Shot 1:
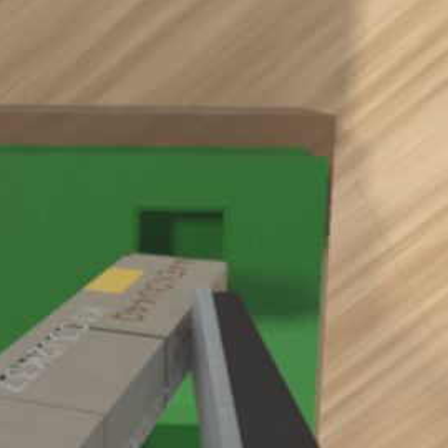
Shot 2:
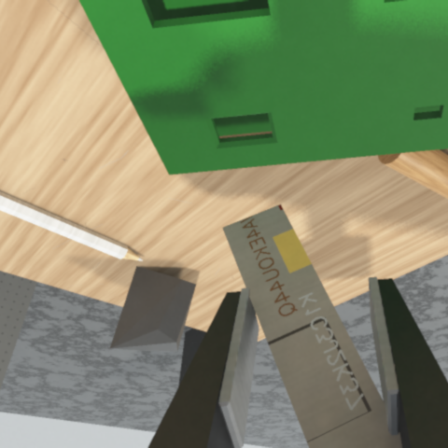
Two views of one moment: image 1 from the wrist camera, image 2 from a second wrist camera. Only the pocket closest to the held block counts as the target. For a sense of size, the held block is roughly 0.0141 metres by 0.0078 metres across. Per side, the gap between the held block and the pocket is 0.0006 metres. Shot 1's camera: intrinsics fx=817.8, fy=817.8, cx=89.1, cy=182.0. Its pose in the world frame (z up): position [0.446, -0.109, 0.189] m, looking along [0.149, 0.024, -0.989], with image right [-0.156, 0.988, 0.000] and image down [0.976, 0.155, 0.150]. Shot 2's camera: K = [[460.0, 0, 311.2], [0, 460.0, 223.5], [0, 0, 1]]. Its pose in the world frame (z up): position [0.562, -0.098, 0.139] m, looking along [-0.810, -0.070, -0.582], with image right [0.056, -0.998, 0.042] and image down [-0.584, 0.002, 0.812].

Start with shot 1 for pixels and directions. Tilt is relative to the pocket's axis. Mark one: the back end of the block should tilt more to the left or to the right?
right
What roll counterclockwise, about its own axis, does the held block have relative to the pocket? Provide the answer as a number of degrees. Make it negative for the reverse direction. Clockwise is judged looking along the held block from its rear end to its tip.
1
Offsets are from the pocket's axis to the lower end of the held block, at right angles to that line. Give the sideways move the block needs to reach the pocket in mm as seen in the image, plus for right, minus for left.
+4 mm
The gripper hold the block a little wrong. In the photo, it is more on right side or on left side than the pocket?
Left side
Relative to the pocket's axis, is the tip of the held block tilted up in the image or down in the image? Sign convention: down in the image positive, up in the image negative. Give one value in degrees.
-2
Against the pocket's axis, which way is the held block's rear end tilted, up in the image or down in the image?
down
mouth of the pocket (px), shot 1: (181, 236)
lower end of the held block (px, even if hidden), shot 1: (177, 283)
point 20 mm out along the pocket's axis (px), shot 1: (196, 264)
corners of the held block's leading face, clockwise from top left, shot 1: (134, 256), (222, 265), (221, 310), (133, 300)
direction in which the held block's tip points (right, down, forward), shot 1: [0.36, -0.17, 0.92]
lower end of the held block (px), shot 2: (254, 224)
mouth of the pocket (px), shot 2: (242, 131)
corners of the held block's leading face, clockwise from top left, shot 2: (224, 226), (277, 205), (282, 222), (231, 242)
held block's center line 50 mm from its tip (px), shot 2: (349, 433)
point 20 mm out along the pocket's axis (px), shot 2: (239, 187)
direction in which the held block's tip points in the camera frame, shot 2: [-0.39, -0.71, 0.59]
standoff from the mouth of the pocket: 32 mm
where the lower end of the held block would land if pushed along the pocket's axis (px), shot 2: (257, 130)
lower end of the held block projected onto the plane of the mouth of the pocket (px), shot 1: (158, 235)
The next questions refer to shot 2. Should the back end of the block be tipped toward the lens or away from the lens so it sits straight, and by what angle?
Away from the lens, 7°
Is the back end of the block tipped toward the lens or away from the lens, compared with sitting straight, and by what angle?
Toward the lens, 7°
